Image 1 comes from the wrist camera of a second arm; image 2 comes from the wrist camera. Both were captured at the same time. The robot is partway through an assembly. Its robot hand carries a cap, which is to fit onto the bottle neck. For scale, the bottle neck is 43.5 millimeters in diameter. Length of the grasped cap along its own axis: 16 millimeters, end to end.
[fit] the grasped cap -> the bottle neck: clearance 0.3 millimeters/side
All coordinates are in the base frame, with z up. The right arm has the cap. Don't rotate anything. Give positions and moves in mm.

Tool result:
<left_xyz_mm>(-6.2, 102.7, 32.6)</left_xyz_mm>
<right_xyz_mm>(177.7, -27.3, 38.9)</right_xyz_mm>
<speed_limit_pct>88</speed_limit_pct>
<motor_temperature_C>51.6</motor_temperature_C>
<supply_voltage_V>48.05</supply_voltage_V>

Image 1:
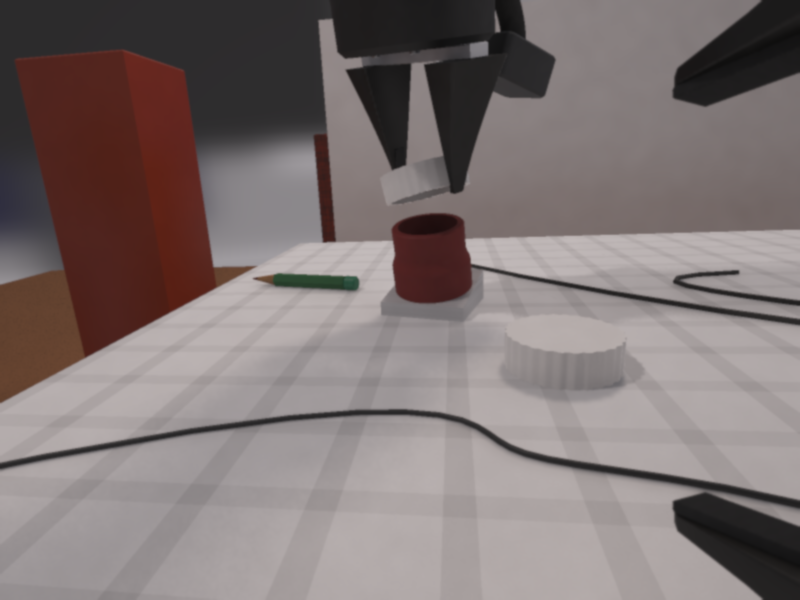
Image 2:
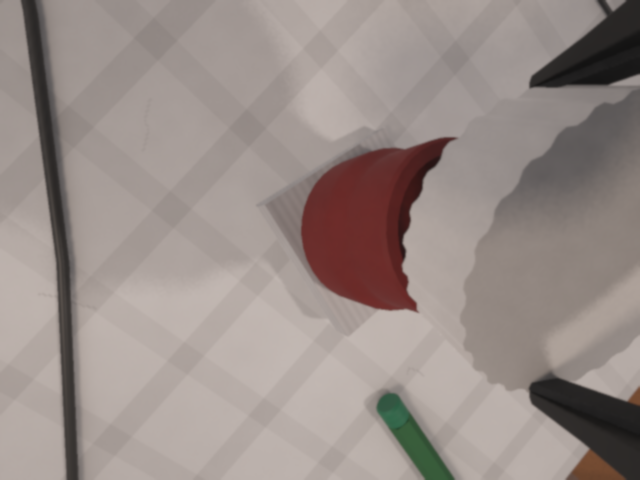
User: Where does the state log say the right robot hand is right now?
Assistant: (177.7, -27.3, 38.9)
